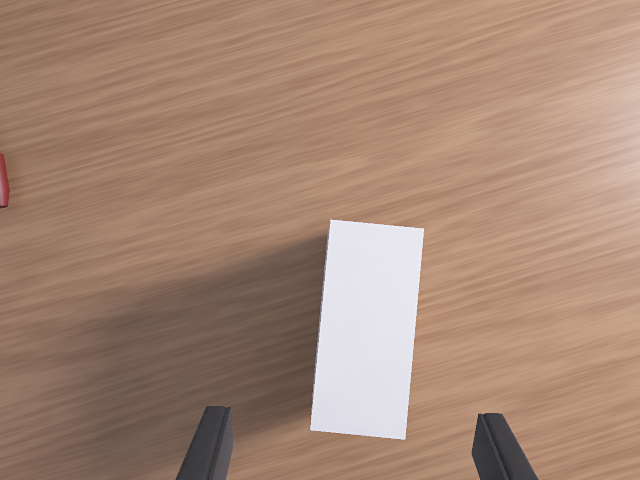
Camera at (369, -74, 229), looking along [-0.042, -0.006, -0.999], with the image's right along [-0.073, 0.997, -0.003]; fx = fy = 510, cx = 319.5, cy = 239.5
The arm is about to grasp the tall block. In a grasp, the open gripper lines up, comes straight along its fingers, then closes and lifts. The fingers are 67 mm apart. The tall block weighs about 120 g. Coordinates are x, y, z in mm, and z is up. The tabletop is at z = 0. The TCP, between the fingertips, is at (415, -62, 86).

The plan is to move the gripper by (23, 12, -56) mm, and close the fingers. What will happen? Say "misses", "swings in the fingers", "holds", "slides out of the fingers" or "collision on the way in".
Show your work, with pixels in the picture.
Open fingertips: (283, 441) and (457, 446)
Their height above the table: 29 mm
Way in: clear.
Between the pads: nothing. They close 9 mm to the side of it.
Answer: misses

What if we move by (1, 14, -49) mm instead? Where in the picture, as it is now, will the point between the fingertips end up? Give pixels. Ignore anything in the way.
(382, 392)

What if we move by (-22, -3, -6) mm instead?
(347, 346)
